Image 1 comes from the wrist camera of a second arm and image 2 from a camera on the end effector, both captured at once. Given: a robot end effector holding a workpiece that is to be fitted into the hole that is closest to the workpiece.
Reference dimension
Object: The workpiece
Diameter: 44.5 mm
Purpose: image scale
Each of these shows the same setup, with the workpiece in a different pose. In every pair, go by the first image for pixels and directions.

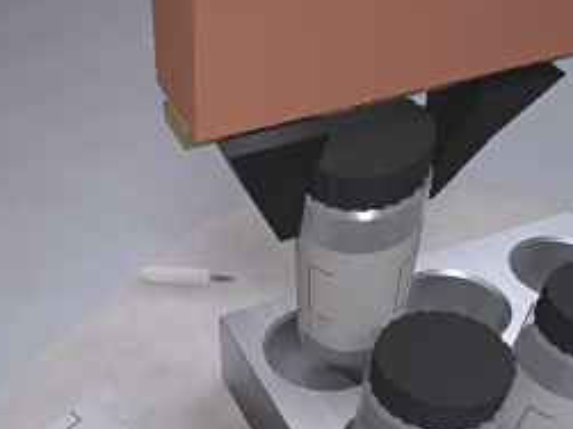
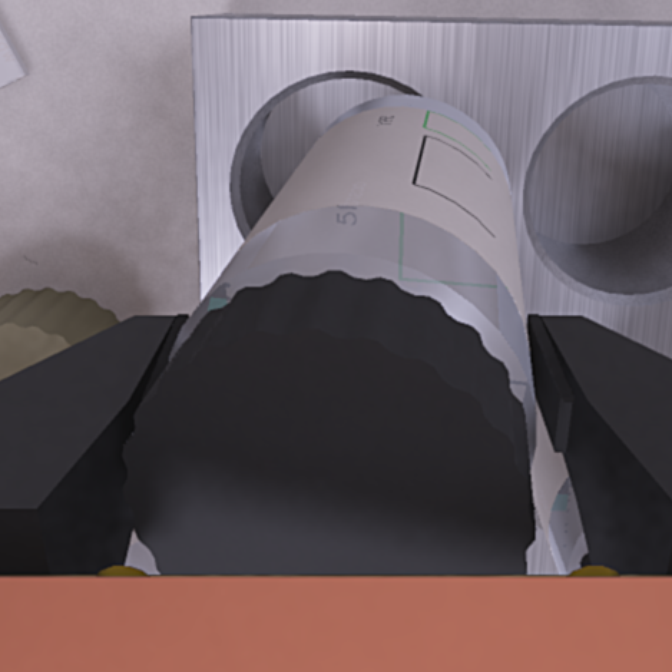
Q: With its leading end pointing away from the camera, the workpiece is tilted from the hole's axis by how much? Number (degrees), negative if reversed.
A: 10

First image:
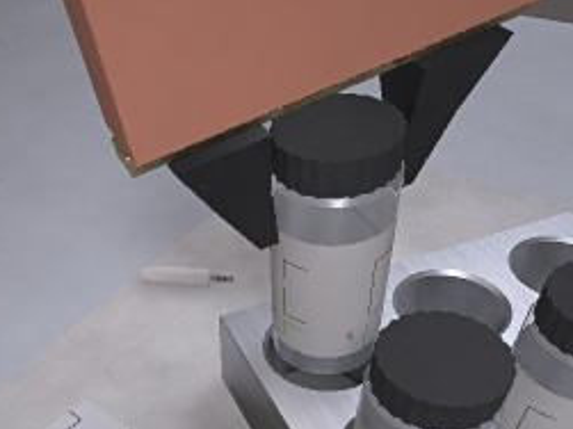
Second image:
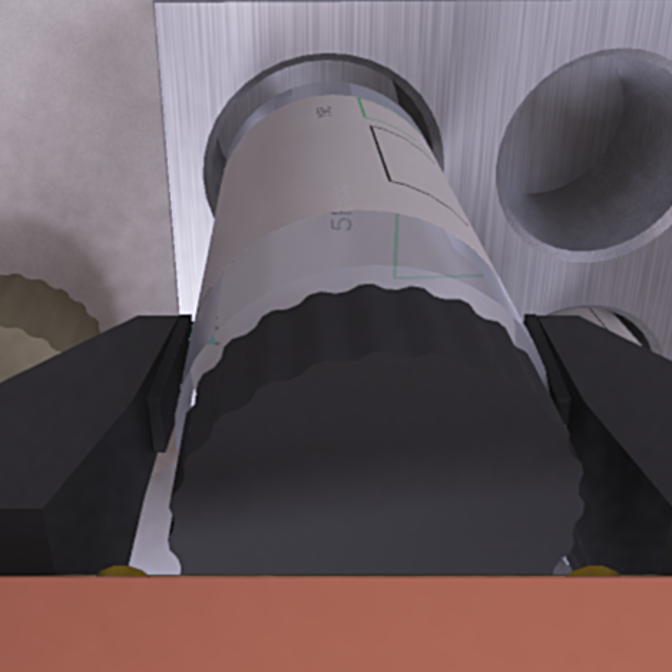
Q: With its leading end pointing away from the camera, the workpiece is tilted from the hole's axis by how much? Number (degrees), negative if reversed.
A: 3

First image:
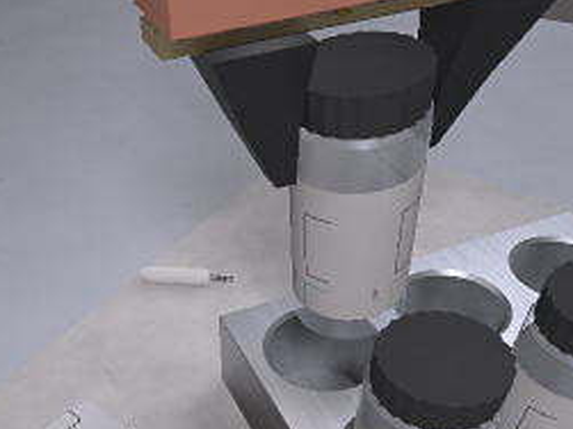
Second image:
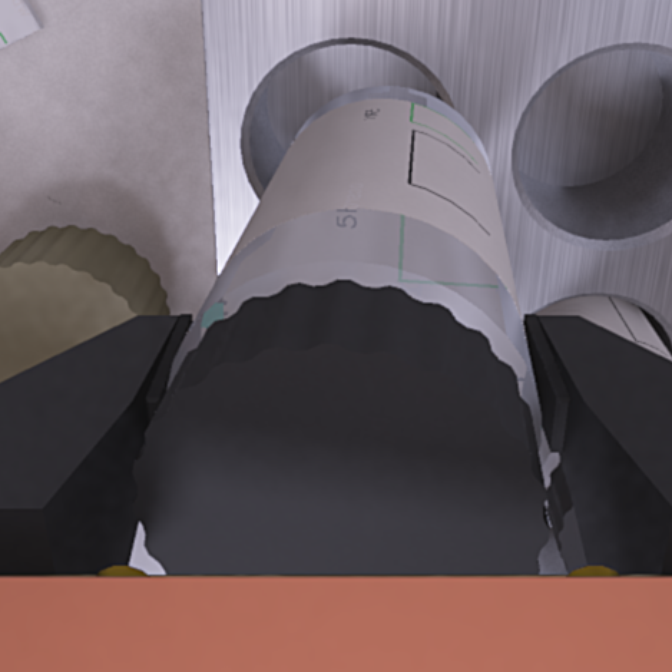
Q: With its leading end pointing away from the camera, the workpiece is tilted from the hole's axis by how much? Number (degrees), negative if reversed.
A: 3

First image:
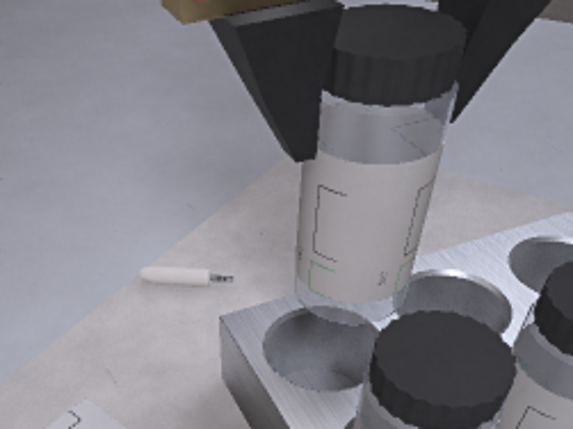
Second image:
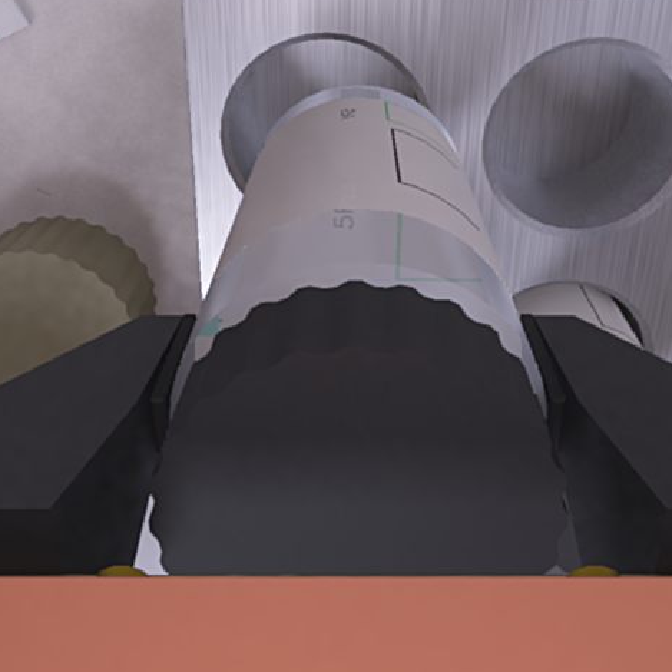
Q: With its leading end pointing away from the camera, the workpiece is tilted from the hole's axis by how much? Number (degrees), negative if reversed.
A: 0

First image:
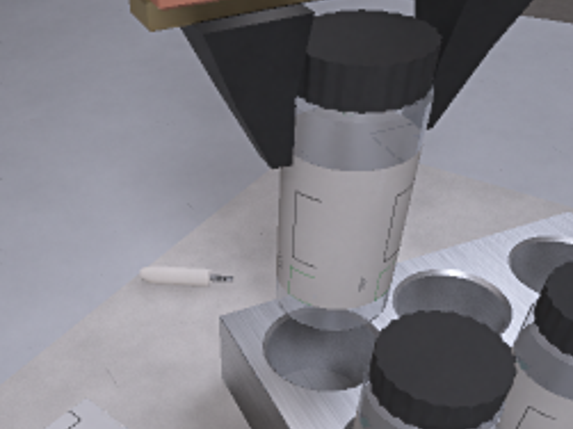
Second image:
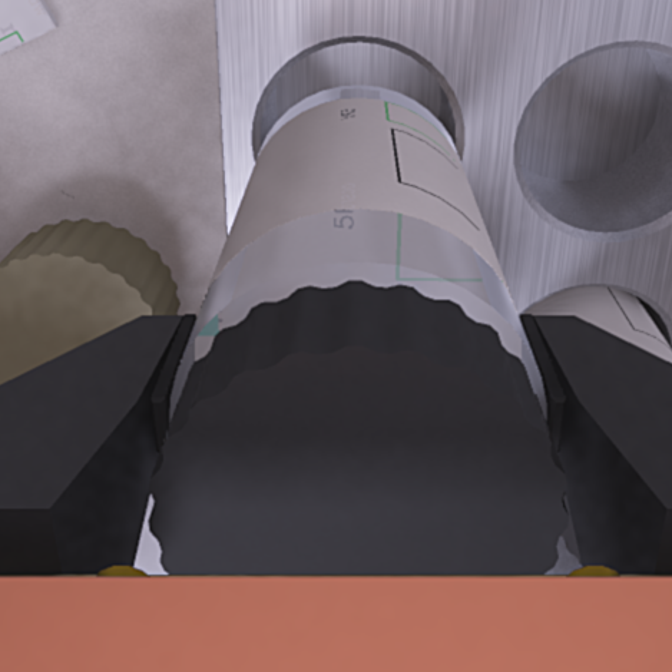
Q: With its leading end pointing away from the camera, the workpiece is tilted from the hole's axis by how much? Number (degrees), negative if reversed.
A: 0
